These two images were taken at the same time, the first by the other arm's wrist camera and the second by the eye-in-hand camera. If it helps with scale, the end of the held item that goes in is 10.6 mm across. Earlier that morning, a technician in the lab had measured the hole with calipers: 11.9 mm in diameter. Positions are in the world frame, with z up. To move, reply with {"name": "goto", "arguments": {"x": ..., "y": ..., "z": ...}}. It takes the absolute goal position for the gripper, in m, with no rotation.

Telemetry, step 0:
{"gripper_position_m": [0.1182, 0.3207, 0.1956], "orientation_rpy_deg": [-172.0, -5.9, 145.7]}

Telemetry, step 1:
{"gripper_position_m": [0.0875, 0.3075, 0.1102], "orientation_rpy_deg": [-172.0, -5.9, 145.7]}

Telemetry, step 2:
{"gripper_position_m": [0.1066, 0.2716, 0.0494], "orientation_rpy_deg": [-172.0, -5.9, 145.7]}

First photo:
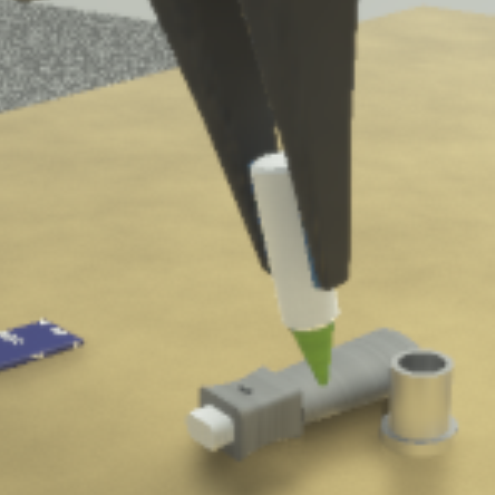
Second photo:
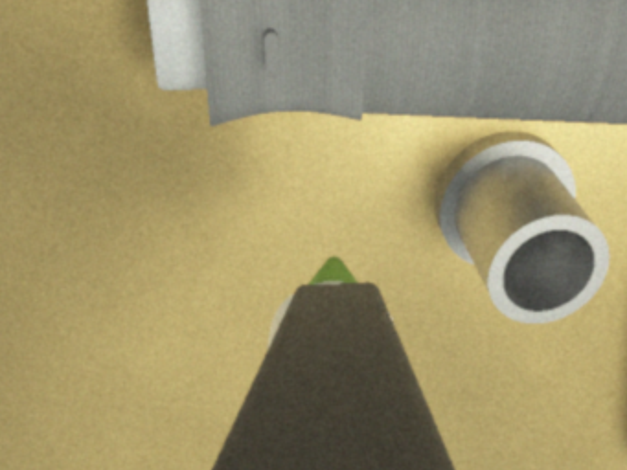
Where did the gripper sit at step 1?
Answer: [0.0875, 0.3075, 0.1102]
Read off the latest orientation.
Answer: [-172.0, -5.9, 145.7]
